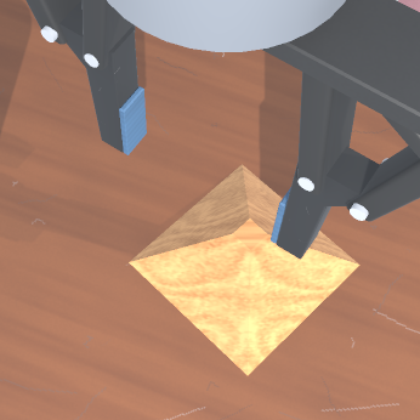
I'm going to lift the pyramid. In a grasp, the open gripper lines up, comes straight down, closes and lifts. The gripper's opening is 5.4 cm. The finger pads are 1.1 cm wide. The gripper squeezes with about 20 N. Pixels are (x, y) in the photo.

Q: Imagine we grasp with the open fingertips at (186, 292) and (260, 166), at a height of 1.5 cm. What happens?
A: It slips out of the fingers as they lift.
